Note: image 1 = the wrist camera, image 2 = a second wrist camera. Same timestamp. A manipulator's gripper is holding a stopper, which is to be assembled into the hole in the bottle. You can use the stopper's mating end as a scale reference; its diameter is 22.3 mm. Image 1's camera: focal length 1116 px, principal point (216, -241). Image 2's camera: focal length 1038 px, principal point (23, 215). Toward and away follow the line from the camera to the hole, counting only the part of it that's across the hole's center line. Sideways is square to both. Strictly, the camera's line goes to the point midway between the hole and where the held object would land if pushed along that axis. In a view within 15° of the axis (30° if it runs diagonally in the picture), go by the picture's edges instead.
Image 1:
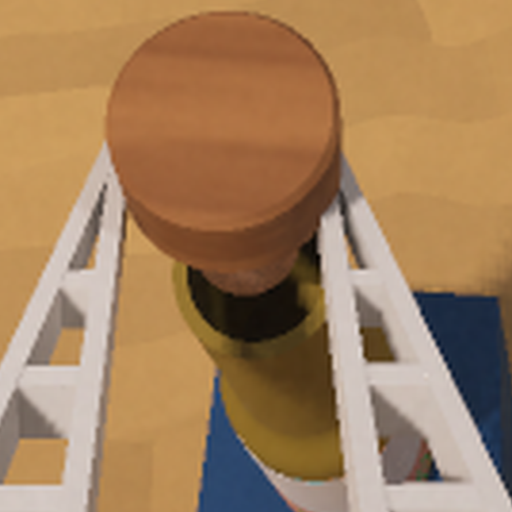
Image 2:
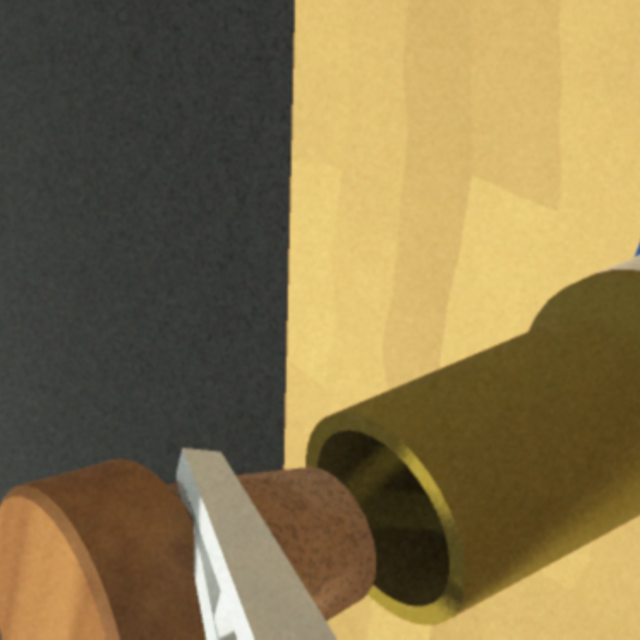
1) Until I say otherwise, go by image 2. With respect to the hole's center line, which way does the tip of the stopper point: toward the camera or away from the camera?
away

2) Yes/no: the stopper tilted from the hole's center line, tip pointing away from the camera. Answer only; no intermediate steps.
yes

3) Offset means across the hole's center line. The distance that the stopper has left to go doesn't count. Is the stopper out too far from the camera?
Yes

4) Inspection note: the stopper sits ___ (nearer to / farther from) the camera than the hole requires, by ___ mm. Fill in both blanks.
Farther from, 0.7 mm

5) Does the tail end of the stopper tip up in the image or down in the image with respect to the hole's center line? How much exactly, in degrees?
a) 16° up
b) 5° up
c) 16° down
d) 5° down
b

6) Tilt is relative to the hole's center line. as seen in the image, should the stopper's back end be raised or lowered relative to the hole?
it should be lowered.
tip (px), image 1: (245, 237)
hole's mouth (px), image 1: (256, 264)
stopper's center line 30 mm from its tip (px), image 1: (228, 145)
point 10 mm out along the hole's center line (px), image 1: (242, 238)
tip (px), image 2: (325, 534)
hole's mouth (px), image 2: (378, 517)
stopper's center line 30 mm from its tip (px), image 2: (123, 603)
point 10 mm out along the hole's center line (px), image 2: (317, 546)
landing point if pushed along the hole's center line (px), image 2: (372, 512)
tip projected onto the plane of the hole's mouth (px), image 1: (256, 257)

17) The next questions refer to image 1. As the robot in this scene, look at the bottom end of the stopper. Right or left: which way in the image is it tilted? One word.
left
